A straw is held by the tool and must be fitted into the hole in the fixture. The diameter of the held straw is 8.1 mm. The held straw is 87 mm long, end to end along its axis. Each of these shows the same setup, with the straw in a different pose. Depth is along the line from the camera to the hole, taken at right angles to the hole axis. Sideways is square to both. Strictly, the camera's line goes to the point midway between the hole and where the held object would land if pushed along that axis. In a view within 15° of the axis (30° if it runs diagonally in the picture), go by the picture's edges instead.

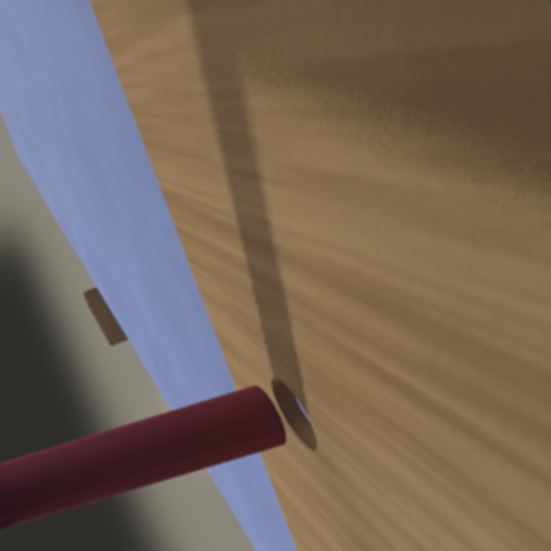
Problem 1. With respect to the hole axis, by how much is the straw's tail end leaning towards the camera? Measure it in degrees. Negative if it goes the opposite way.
5
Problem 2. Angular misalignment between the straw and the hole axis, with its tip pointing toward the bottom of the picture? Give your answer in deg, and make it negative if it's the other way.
3
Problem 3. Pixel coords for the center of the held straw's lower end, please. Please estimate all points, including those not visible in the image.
(268, 414)
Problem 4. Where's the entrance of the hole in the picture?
(293, 413)
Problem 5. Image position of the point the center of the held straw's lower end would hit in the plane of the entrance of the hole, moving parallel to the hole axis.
(292, 405)

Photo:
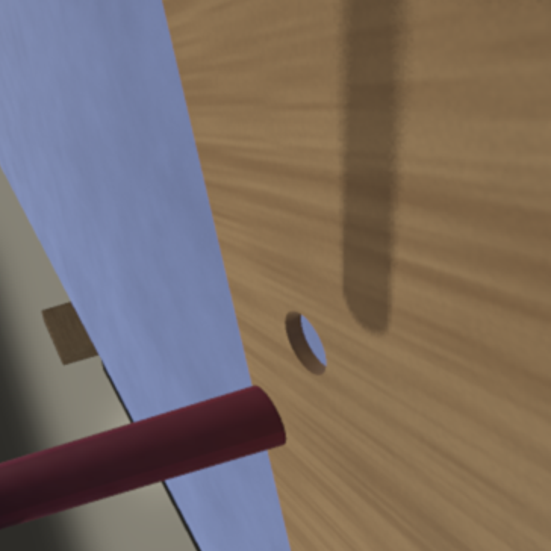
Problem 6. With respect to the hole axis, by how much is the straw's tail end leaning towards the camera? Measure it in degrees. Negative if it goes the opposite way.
-1
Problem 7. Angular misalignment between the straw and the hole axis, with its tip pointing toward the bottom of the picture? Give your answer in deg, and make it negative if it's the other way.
-1
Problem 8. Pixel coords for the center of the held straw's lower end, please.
(268, 414)
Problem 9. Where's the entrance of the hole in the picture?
(304, 342)
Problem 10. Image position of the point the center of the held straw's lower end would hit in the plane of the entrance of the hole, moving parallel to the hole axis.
(363, 388)

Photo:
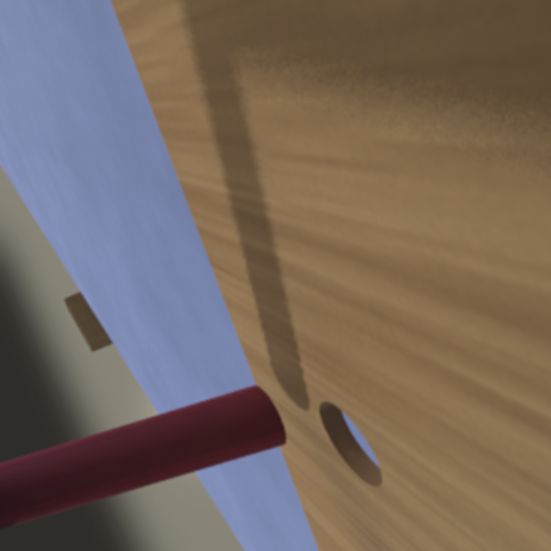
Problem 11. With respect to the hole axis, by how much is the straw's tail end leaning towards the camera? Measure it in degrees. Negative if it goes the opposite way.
3
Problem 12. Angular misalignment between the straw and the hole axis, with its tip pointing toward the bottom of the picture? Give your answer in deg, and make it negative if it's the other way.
4
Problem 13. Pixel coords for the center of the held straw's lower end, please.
(268, 414)
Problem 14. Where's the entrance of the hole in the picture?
(348, 442)
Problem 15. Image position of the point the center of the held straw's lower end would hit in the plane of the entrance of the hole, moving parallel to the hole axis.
(294, 404)
